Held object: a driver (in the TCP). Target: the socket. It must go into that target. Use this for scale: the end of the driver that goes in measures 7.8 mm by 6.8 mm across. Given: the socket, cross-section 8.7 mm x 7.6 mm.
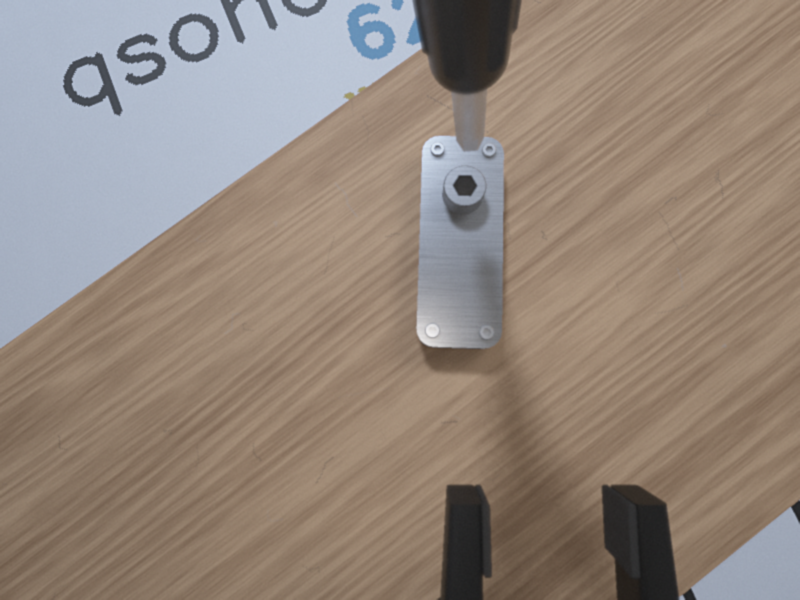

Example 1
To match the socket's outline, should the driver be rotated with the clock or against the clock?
with
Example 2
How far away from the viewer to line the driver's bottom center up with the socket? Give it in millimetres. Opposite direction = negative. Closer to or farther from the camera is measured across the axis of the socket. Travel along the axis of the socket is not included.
-2.0
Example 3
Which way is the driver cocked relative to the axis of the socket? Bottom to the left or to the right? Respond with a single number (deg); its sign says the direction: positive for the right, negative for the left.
5
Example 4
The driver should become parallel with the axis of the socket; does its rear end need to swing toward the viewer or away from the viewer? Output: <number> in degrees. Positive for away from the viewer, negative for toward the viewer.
7
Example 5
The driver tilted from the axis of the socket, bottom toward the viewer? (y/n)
No
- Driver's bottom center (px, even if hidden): x=470, y=140
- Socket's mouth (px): x=465, y=185
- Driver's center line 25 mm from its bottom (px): x=469, y=102
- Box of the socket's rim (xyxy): [453, 174, 476, 196]
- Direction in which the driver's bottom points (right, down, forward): [0.14, 0.03, 0.99]
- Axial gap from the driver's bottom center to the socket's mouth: 30.0 mm
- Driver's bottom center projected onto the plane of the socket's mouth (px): x=461, y=178
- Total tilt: 8°
